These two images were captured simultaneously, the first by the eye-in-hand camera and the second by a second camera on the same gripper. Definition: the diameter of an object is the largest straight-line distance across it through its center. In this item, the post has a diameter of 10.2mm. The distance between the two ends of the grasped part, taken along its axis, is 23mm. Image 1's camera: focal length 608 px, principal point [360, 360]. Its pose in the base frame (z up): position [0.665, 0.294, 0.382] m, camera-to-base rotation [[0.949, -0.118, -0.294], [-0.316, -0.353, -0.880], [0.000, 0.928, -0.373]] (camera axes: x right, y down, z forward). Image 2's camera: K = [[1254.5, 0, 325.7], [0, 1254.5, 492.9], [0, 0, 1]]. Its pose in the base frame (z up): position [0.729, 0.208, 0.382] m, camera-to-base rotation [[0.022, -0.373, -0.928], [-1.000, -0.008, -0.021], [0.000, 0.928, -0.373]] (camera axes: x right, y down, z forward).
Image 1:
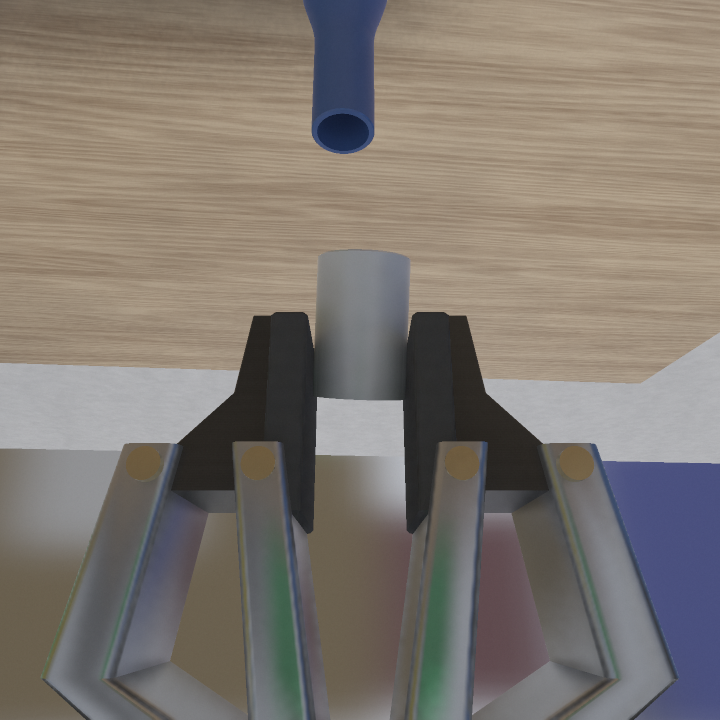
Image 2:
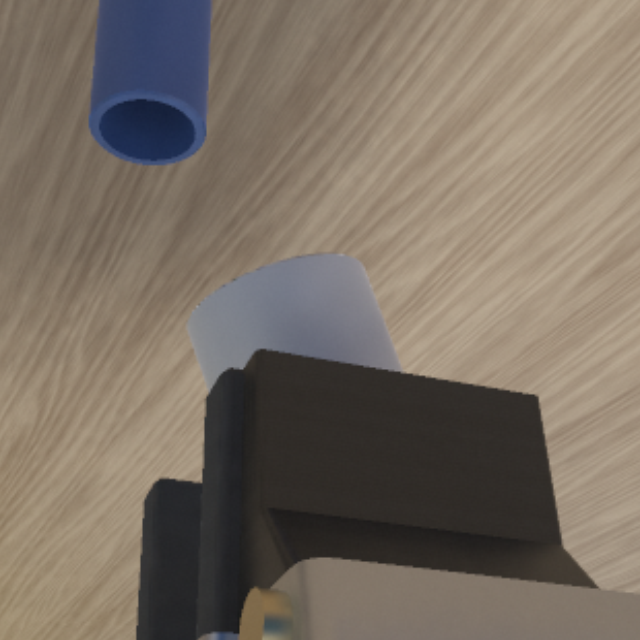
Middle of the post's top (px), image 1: [343, 133]
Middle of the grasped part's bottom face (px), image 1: [364, 257]
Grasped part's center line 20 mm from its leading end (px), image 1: [359, 376]
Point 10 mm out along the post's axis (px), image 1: [342, 183]
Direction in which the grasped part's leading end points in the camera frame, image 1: [0.04, -1.00, 0.01]
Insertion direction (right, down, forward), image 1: [0.00, -0.93, 0.37]
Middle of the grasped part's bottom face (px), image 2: [275, 298]
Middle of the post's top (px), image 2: [147, 131]
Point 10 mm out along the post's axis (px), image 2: [141, 227]
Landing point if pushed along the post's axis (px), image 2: [278, 134]
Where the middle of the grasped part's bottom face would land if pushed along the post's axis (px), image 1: [364, 177]

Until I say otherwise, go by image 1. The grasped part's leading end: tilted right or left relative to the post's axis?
Right

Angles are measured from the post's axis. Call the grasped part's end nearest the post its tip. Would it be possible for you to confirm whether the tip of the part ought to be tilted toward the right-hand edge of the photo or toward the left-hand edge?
It ought to be tilted toward the left-hand edge.

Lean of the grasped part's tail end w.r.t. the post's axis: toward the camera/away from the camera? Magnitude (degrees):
Away, 21.4°

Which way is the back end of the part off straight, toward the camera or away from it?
Away from the camera, by 21.4°.

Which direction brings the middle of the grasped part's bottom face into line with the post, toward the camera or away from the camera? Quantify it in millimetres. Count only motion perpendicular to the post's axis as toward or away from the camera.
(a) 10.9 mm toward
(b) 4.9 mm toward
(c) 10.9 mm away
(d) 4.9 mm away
a

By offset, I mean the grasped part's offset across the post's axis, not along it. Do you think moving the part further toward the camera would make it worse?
No
